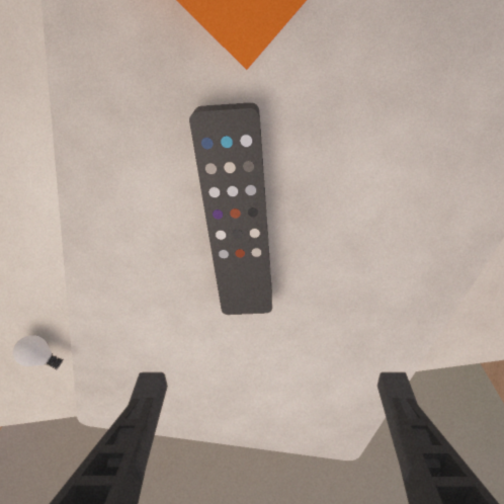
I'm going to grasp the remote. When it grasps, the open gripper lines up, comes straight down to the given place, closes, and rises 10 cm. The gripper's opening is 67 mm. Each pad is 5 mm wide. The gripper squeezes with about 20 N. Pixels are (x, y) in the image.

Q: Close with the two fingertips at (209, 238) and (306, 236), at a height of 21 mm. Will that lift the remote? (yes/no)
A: no
